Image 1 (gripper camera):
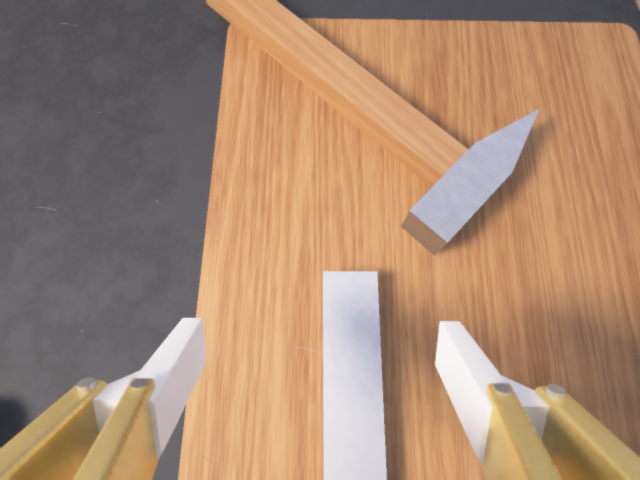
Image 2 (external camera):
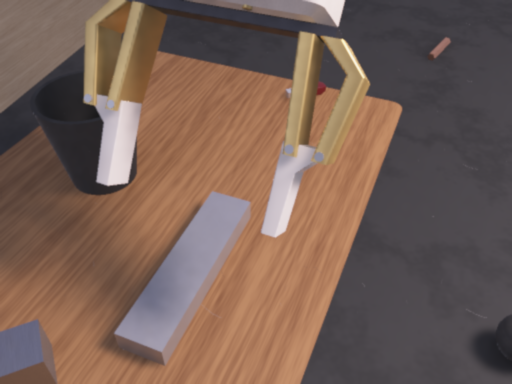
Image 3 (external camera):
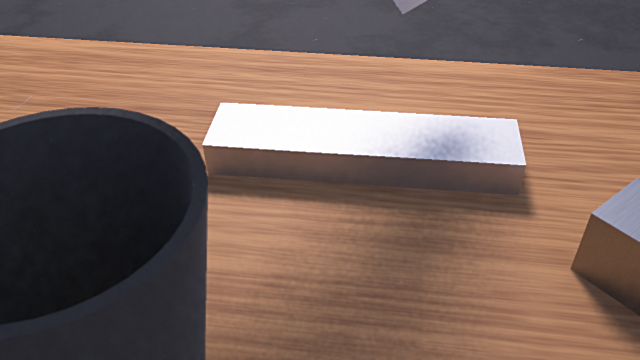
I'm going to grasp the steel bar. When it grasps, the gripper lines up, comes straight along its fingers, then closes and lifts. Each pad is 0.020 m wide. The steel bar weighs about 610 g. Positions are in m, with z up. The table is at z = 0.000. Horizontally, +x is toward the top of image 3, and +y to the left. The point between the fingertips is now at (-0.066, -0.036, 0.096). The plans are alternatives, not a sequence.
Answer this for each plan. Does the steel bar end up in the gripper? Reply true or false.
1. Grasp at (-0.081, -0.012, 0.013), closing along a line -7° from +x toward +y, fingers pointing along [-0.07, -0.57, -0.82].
true
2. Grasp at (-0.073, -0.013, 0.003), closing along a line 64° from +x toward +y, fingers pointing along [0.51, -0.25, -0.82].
false
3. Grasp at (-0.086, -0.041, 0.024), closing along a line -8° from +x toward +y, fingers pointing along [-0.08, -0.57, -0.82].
false
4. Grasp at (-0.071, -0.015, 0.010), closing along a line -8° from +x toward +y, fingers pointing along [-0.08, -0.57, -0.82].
true
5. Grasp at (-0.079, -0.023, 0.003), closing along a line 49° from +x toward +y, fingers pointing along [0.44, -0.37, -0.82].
false
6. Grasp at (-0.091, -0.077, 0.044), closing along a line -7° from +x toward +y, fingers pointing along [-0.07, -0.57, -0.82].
false
